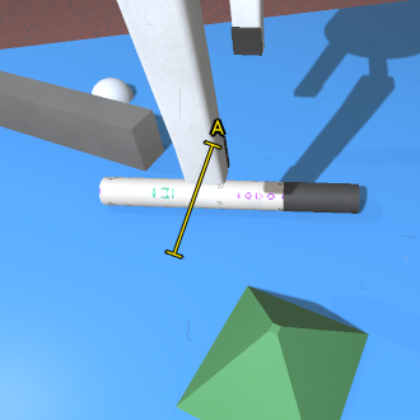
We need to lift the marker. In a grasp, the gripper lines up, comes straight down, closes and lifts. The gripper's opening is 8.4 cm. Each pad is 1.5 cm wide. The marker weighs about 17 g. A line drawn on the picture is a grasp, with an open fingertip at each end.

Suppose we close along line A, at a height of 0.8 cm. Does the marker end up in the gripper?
Yes.
